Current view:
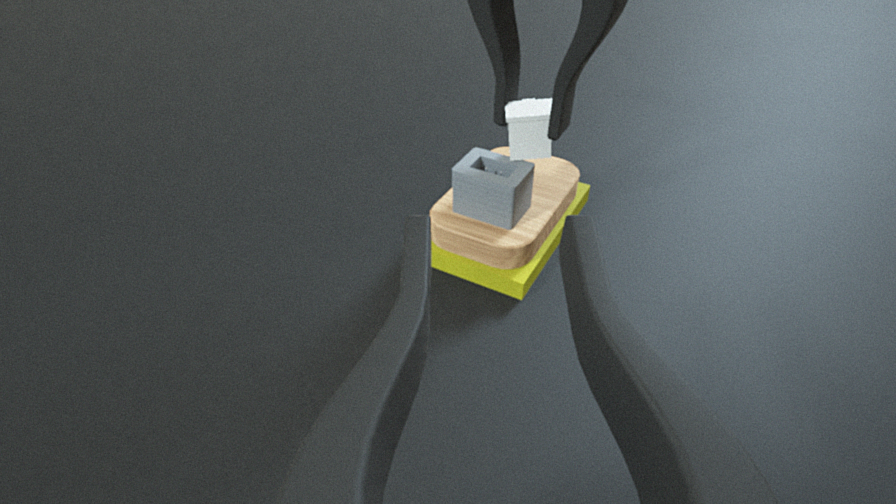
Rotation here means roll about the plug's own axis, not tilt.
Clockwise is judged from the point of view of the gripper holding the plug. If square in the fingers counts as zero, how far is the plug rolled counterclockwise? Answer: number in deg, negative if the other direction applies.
+27
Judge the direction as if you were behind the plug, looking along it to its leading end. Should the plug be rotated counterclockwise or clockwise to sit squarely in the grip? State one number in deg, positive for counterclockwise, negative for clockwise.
-27
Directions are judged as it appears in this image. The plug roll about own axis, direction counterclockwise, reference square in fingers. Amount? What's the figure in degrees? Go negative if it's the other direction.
+27
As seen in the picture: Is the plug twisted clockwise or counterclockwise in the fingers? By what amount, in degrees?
Counterclockwise, 27 deg
